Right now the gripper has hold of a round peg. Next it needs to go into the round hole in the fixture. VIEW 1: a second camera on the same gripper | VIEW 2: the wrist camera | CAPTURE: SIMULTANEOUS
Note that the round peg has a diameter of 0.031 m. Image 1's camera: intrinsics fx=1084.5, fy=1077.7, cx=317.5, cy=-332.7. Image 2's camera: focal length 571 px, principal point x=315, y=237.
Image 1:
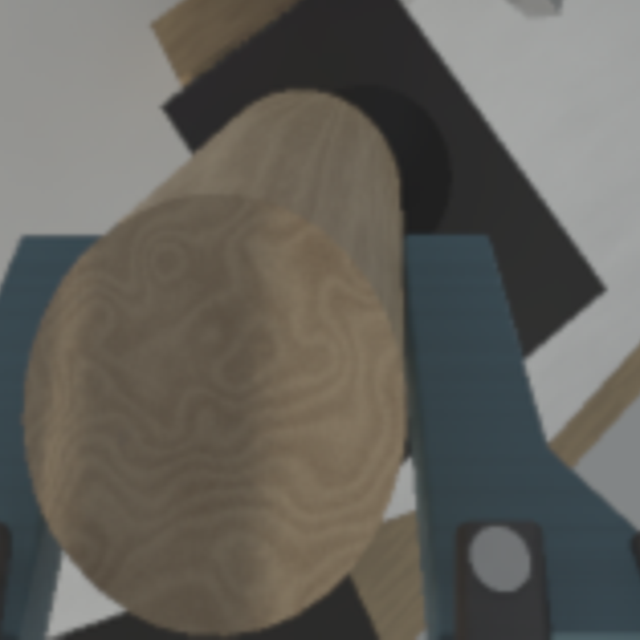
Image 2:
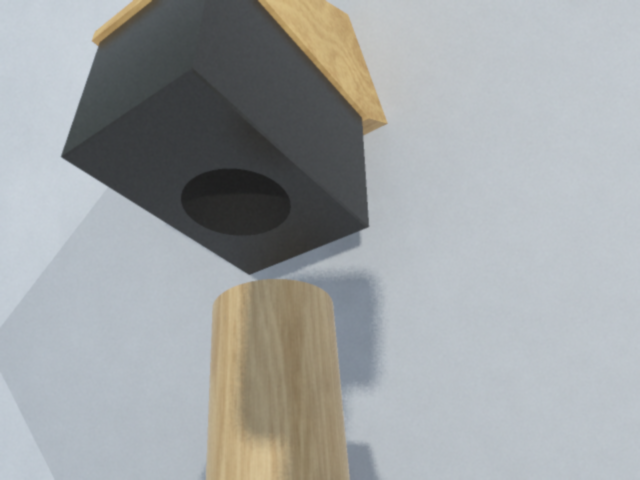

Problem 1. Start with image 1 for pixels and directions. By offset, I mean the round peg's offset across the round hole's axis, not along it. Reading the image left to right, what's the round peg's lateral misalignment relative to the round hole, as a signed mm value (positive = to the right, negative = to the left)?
-11.8 mm

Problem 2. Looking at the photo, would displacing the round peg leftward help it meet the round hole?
No

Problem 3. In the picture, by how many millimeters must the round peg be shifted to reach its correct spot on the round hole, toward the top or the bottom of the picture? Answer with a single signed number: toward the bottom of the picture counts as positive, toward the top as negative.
+2.3 mm

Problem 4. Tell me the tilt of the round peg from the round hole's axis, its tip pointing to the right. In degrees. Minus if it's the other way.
4

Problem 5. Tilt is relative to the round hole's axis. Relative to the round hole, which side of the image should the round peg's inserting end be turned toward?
Left

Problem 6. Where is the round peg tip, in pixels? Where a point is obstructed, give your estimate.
x=301, y=194

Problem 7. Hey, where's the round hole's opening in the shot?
x=367, y=174

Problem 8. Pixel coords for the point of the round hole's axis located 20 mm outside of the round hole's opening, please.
x=372, y=195

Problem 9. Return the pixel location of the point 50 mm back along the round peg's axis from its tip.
x=265, y=279

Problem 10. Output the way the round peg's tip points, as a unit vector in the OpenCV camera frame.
[0.07, 0.28, 0.96]

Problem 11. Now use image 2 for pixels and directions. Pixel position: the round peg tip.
x=273, y=309

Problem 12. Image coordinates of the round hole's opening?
x=236, y=204

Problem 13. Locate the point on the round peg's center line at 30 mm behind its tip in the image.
x=276, y=427

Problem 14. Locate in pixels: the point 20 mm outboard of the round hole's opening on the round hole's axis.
x=230, y=264

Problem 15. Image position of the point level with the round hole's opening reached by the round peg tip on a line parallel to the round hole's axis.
x=277, y=209

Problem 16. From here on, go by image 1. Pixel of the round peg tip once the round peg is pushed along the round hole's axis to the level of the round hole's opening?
x=304, y=160
